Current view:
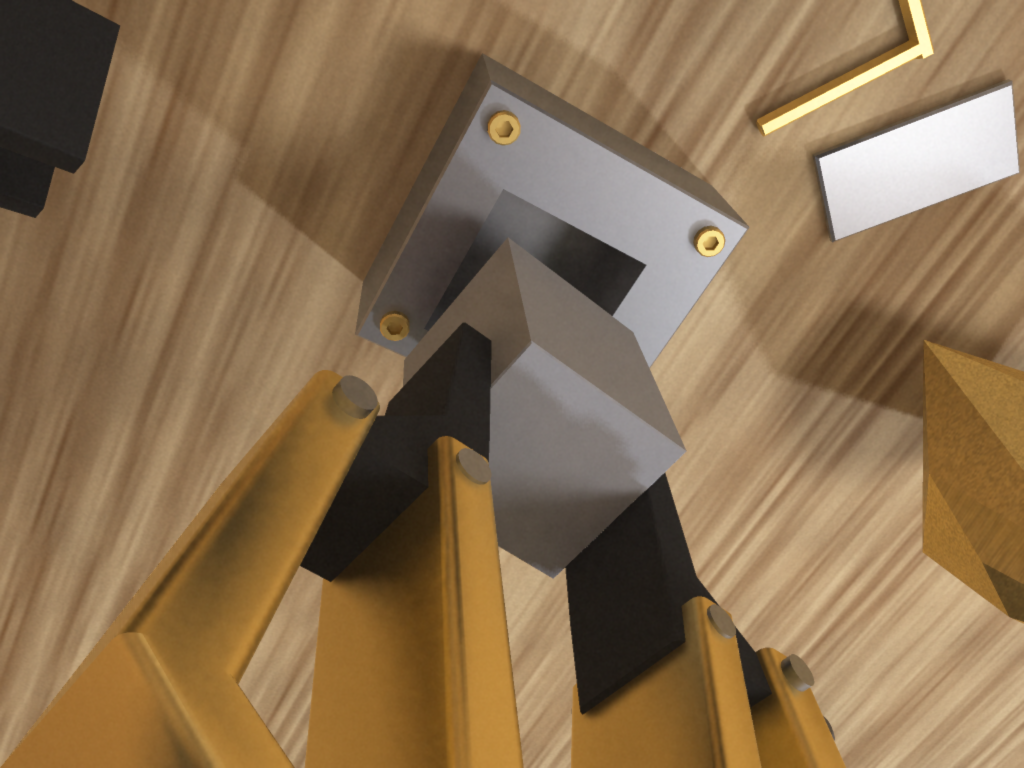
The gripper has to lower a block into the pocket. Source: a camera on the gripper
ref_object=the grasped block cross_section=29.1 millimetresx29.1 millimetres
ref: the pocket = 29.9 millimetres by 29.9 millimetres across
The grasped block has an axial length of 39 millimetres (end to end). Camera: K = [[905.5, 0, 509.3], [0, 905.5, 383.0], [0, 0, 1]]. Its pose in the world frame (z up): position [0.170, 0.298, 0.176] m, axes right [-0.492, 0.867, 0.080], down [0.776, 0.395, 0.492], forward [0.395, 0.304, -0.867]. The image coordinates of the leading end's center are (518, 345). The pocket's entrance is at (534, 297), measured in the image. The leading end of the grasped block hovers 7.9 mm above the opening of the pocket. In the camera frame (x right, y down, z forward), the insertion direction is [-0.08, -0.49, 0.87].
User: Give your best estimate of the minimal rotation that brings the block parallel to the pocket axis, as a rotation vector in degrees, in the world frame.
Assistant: [0, 0, 0]
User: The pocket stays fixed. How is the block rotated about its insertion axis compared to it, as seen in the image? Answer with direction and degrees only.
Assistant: clockwise 10 degrees
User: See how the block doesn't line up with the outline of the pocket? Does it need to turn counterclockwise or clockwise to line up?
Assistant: counterclockwise
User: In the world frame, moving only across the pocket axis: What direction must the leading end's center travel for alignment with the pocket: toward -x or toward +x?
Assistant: -x
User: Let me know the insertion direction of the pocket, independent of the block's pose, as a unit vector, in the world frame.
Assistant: [0.00, 0.00, -1.00]
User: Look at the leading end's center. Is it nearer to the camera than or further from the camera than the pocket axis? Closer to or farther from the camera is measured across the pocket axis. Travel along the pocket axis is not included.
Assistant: Further
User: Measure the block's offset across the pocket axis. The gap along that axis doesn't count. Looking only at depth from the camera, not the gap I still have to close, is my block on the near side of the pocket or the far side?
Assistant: It's on the far side.
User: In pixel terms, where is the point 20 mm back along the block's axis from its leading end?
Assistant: (530, 402)
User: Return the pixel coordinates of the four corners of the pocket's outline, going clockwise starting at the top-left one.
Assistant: (503, 188), (646, 264), (561, 392), (423, 328)
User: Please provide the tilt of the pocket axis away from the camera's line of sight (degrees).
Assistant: 25°
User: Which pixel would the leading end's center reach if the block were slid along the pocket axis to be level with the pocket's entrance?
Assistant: (515, 325)
